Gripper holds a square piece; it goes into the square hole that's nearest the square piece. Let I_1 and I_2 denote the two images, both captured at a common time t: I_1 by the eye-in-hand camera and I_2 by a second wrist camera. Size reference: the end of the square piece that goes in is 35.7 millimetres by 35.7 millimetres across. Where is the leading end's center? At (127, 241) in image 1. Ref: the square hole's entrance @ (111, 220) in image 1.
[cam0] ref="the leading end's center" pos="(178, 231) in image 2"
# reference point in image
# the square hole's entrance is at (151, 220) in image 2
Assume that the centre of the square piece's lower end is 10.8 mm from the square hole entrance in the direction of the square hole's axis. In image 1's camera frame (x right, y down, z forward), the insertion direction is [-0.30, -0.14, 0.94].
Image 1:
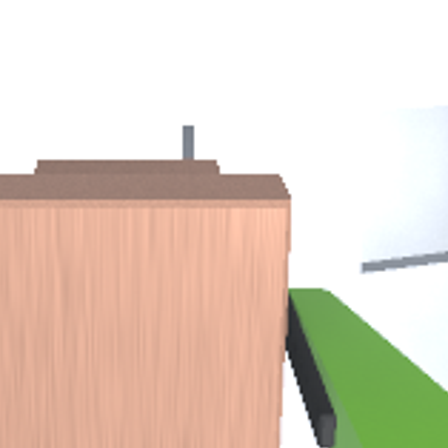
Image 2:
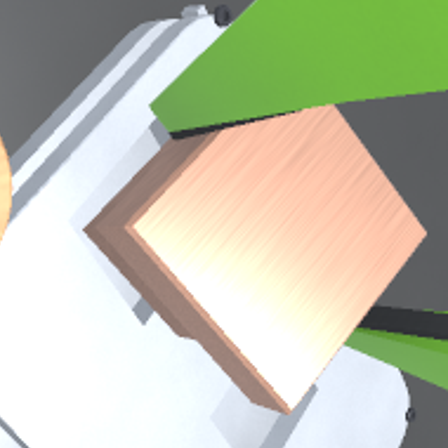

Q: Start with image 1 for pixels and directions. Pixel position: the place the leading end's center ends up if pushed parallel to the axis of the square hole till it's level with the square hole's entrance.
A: (111, 229)
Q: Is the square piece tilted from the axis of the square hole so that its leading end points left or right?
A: right
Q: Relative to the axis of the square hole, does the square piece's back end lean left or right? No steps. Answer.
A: left
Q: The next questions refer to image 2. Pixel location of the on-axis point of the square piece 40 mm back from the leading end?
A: (277, 230)
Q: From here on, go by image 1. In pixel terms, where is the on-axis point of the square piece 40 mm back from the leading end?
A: (127, 335)
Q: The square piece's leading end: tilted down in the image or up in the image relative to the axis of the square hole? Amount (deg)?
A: up, 8°
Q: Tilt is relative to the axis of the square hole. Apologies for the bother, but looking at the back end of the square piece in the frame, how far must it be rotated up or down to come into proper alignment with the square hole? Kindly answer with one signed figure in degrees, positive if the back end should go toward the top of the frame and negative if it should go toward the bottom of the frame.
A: +8°
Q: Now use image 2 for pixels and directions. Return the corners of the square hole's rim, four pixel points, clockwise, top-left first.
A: (160, 112), (222, 220), (143, 326), (67, 221)
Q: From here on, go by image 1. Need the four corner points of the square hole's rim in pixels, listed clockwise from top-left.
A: (18, 138), (193, 124), (196, 295), (26, 318)
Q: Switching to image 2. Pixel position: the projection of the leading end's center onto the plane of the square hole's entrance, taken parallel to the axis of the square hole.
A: (147, 226)
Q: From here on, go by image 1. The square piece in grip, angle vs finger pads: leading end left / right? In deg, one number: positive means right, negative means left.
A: 0
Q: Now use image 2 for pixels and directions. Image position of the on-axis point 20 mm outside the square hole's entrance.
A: (211, 230)
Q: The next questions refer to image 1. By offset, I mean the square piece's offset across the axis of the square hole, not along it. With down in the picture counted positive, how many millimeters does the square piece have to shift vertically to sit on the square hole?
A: -2.0 mm
